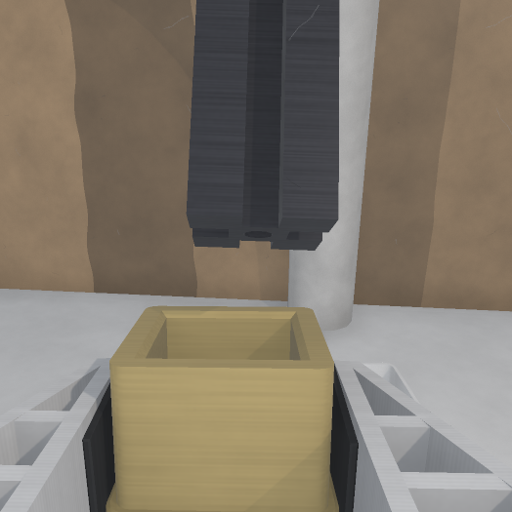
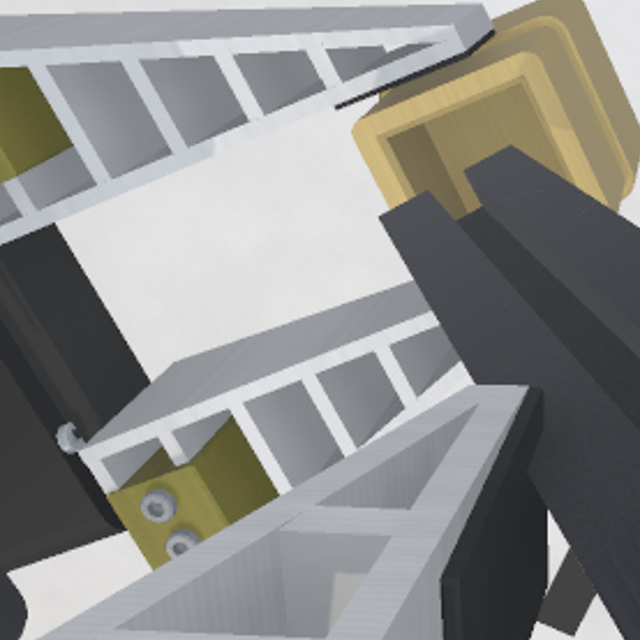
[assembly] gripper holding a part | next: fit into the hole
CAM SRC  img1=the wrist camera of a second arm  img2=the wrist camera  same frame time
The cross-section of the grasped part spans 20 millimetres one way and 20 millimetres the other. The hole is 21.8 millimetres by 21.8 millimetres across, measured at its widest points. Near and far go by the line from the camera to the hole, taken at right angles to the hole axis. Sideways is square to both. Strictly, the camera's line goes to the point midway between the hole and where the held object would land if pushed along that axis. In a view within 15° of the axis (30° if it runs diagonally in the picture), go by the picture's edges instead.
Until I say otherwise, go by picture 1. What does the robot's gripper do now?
Swing the part's tail end 21° toward the camera, pivoting on its tip. Turn it 2° clockwise, as seen from its tail end. Shift the part 5 mm left. Then slide it straight in.
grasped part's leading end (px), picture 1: (258, 234)
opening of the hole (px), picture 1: (225, 331)
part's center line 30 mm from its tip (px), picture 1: (263, 48)
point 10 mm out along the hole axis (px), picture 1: (225, 269)
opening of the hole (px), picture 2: (485, 178)
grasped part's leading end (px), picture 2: (480, 243)
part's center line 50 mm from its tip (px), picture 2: (566, 339)
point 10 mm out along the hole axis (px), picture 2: (472, 199)
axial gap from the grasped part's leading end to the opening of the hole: 15 mm
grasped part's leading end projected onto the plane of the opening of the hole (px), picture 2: (498, 208)
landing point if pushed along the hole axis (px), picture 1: (257, 332)
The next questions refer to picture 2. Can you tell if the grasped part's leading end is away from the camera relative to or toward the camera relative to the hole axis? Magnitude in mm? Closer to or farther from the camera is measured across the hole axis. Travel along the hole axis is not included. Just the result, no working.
away, 3 mm
